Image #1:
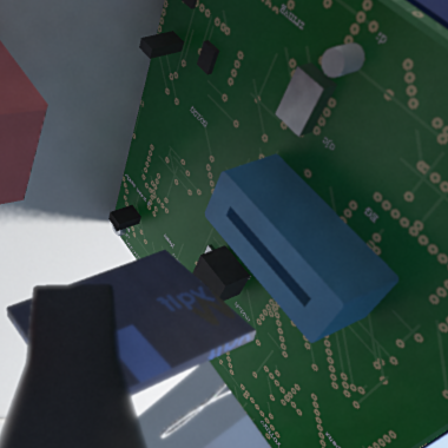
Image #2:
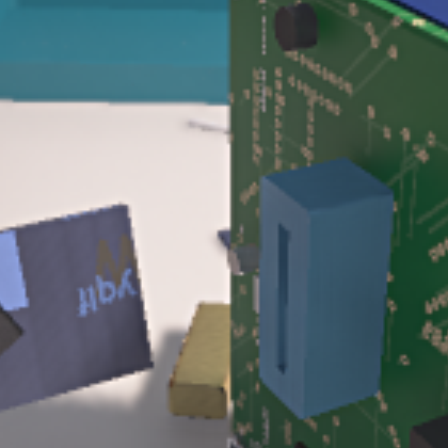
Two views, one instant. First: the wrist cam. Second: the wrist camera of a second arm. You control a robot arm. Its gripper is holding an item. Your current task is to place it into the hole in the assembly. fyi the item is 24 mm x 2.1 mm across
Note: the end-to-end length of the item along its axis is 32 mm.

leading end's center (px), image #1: [207, 290]
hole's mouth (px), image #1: [265, 254]
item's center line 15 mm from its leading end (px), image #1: [133, 320]
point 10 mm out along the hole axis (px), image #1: [225, 271]
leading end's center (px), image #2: [139, 287]
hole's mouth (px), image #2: [282, 301]
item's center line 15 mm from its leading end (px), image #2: [37, 312]
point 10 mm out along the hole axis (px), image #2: [221, 319]
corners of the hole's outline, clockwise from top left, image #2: [278, 222], [289, 231], [285, 375], [276, 366]
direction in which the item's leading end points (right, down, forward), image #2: [0.87, -0.25, 0.42]
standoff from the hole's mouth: 20 mm
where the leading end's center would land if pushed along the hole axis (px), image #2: [262, 254]
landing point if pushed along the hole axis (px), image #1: [294, 254]
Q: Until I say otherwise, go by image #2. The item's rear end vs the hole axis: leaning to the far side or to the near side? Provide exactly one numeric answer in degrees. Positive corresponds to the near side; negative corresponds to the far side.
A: -1
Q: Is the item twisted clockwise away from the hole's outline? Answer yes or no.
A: No
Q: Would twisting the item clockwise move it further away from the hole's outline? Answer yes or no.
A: No
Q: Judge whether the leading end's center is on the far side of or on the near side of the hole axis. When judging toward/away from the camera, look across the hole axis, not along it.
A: far side
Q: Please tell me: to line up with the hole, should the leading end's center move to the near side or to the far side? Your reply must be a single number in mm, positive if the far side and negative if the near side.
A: -2
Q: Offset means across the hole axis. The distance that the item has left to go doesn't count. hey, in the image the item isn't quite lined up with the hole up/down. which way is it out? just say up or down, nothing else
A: up
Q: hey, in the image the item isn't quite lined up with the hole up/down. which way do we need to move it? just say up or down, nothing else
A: down
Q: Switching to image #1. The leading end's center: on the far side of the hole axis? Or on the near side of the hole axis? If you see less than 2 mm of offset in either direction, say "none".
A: near side
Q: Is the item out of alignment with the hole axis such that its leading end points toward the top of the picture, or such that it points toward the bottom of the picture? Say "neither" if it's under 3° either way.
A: neither
